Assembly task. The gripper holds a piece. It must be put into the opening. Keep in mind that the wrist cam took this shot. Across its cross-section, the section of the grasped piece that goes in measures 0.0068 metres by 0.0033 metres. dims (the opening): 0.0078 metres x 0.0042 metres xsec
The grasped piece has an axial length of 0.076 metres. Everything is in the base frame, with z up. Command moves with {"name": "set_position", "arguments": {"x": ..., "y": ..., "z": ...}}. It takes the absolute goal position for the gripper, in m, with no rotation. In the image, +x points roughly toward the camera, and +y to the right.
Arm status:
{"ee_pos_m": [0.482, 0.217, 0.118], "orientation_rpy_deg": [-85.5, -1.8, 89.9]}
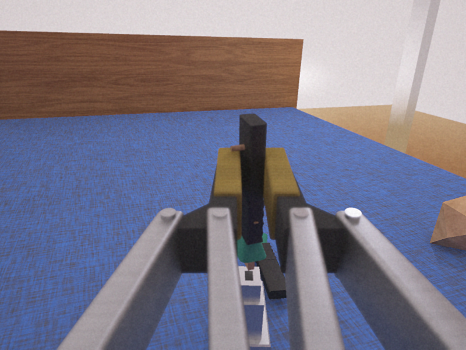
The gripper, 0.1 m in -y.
{"name": "set_position", "arguments": {"x": 0.482, "y": 0.117, "z": 0.118}}
